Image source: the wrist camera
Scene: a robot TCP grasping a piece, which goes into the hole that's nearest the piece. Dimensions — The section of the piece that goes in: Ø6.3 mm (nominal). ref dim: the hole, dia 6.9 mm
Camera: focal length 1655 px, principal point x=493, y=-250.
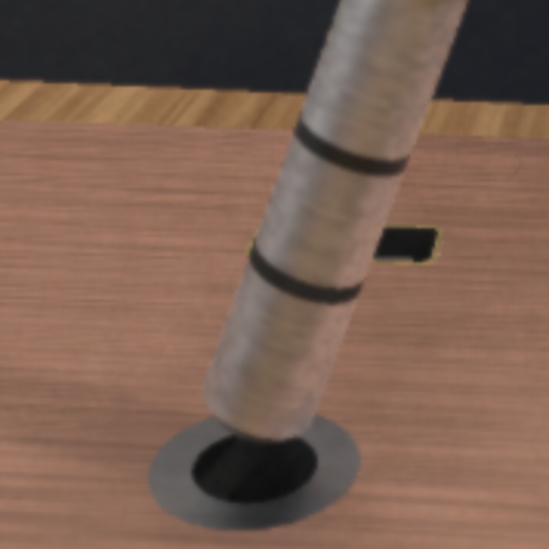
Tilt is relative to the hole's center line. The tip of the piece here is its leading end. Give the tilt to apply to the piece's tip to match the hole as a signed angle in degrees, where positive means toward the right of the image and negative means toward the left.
+20°
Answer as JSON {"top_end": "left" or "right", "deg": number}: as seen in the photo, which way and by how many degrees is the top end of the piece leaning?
{"top_end": "right", "deg": 20}
